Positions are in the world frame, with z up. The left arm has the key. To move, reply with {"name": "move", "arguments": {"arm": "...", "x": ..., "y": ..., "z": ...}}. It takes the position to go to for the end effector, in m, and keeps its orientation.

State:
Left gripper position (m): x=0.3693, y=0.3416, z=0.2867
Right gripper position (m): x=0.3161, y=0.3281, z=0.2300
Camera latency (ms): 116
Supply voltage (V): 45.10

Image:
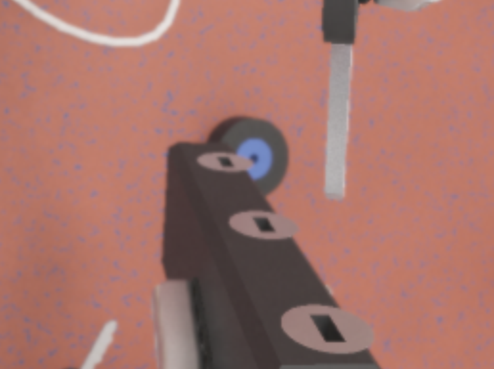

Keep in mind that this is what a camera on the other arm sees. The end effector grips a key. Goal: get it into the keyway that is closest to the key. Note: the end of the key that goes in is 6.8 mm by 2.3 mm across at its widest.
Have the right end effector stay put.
{"name": "move", "arguments": {"arm": "right", "x": 0.3161, "y": 0.3281, "z": 0.2300}}
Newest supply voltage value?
45.10 V
